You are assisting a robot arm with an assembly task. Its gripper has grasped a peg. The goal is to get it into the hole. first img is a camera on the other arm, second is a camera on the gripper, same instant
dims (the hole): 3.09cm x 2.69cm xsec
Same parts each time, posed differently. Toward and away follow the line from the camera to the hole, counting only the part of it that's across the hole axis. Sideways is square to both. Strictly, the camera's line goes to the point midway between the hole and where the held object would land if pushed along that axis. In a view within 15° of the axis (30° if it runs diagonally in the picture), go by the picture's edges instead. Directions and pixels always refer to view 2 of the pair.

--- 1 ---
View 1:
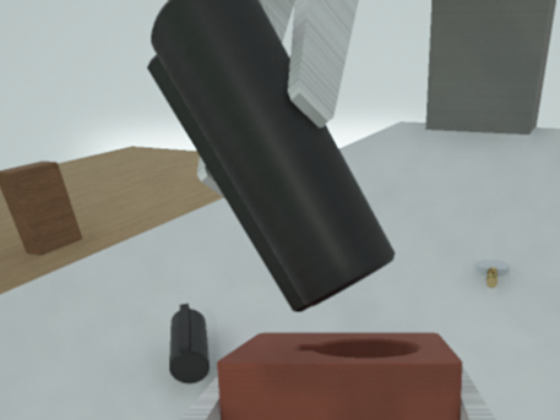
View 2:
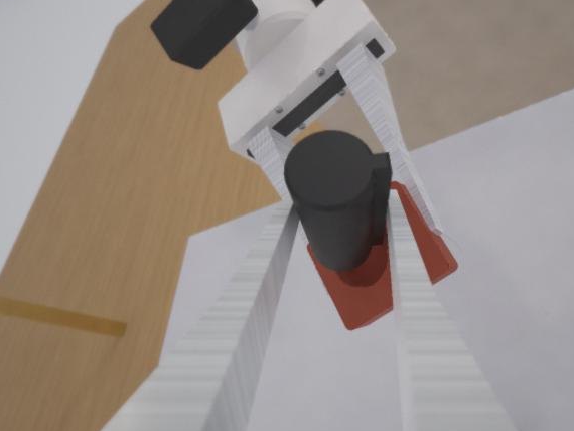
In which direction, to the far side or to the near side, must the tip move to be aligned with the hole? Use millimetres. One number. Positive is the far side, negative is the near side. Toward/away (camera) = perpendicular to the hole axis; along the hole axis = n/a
0
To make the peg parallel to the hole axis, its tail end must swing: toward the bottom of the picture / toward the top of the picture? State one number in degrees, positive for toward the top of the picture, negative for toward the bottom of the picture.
-17
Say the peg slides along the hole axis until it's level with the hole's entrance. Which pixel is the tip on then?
[359, 244]
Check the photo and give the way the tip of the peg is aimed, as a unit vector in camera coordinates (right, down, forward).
[-0.01, 0.39, 0.92]

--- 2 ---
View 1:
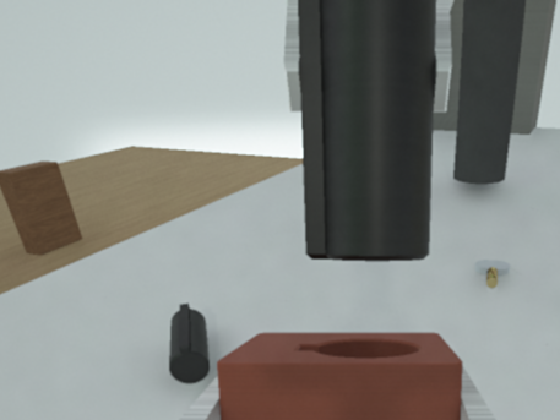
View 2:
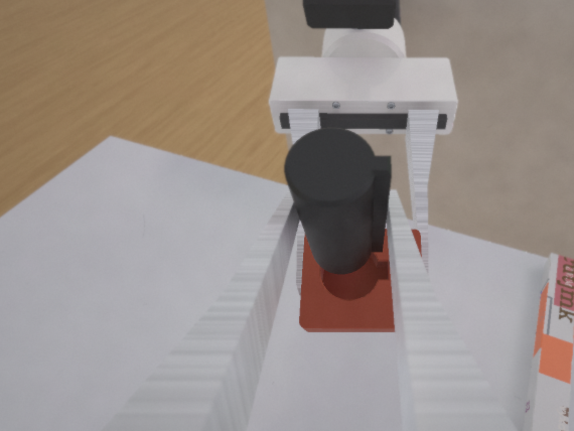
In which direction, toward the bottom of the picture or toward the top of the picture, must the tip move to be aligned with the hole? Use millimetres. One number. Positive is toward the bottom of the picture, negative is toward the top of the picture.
4
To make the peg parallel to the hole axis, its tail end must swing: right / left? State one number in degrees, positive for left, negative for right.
0
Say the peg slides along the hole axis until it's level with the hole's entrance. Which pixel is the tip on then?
[344, 260]
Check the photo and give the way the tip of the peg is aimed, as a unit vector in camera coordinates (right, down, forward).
[-0.01, 0.43, 0.91]

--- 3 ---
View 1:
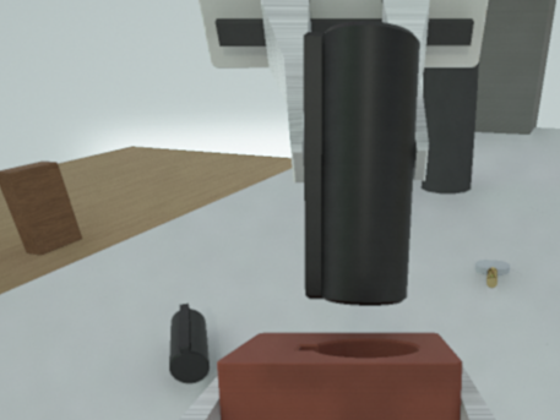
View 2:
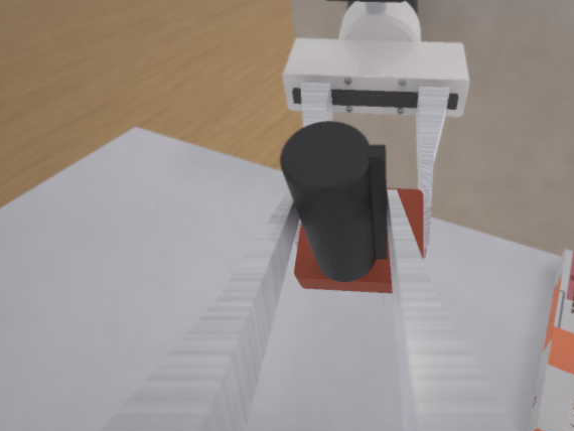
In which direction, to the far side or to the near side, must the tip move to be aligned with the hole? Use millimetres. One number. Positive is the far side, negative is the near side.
18
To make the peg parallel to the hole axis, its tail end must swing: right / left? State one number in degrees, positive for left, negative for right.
-1
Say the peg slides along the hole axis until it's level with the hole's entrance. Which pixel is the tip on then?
[348, 262]
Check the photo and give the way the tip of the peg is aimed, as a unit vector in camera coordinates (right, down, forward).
[0.04, 0.52, 0.85]

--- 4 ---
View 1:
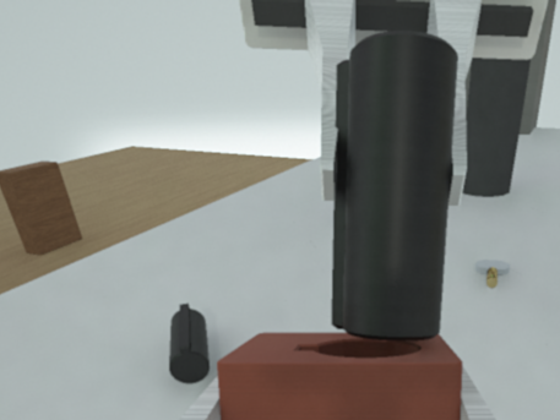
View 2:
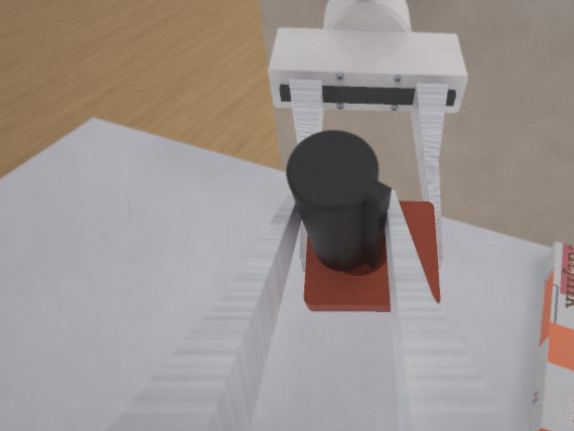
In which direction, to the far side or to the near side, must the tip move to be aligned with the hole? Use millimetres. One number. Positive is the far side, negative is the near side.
1
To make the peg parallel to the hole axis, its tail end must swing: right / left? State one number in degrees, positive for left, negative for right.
-2
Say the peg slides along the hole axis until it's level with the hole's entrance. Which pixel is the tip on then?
[343, 245]
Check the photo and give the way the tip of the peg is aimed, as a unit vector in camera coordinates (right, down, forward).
[-0.01, 0.39, 0.92]

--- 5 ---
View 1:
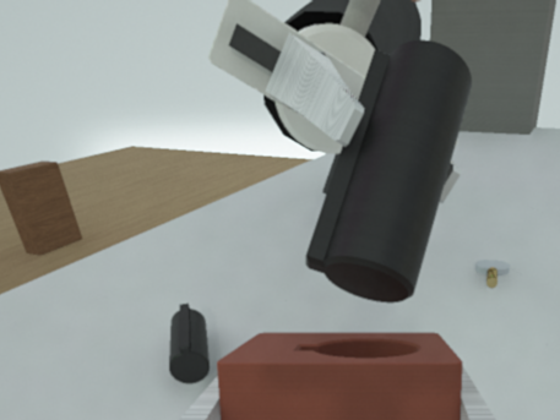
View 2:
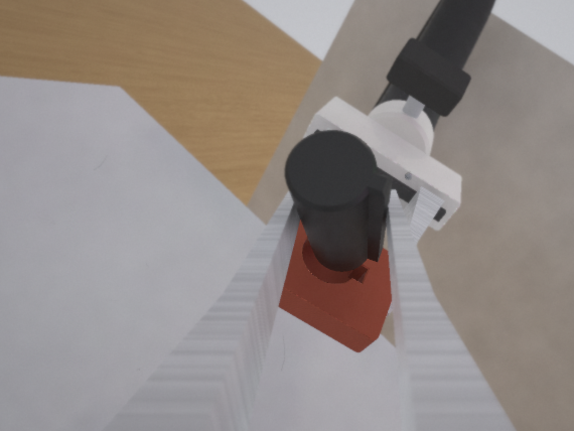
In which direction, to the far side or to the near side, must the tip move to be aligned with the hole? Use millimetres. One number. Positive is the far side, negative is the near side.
3
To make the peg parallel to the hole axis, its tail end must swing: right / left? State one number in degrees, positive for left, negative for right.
-13
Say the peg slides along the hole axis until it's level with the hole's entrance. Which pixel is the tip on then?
[328, 261]
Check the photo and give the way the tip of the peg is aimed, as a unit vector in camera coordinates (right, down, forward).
[-0.01, 0.39, 0.92]

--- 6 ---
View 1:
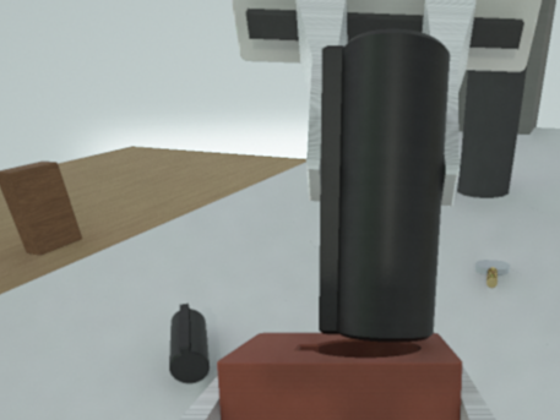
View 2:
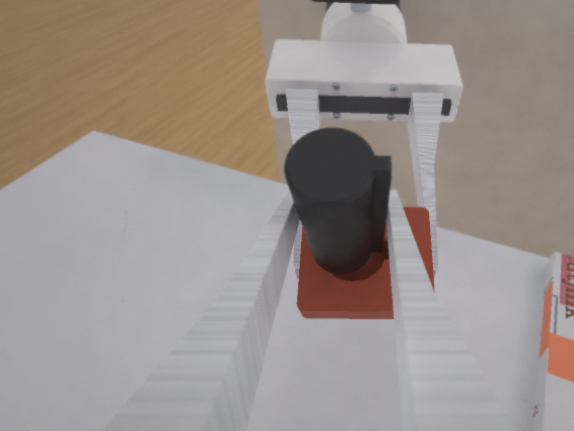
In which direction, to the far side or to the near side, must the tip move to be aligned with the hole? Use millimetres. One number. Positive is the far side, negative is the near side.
0
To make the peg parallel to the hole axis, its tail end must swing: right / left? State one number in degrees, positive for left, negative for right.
-2
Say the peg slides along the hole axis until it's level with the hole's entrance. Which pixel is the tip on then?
[342, 248]
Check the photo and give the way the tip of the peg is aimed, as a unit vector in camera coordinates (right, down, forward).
[-0.01, 0.43, 0.91]
